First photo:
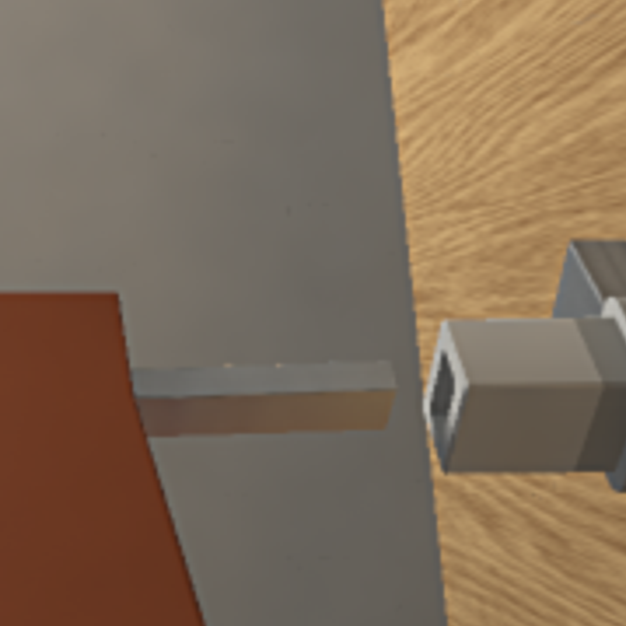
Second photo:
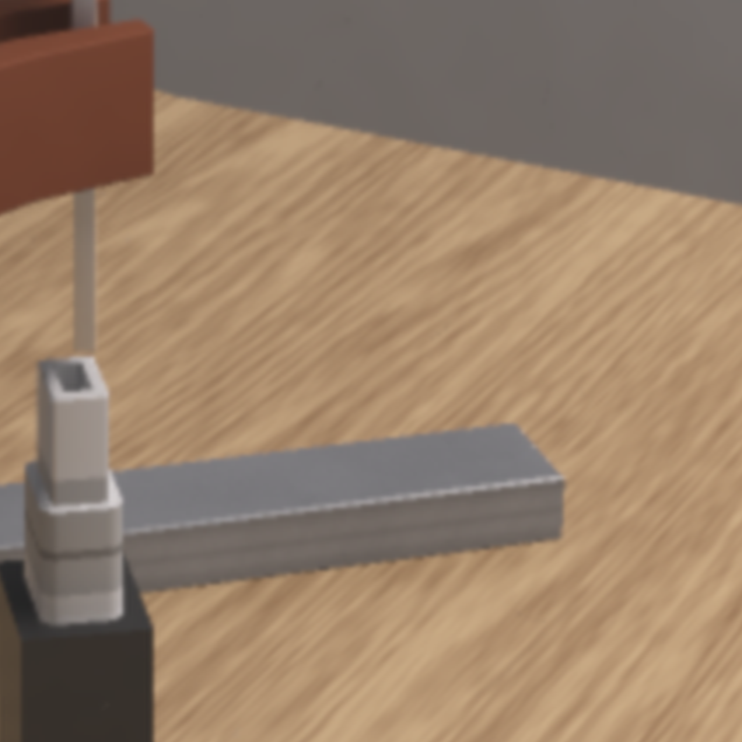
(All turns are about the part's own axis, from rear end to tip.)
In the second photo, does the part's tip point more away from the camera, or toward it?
away

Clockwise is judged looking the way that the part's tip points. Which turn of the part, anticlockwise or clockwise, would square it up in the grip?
anticlockwise

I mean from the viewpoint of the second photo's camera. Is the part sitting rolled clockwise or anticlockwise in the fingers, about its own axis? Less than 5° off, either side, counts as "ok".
clockwise

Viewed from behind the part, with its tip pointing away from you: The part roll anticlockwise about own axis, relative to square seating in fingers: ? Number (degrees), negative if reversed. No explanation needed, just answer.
-24.9

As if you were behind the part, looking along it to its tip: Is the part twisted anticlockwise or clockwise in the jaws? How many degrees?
24.9° clockwise
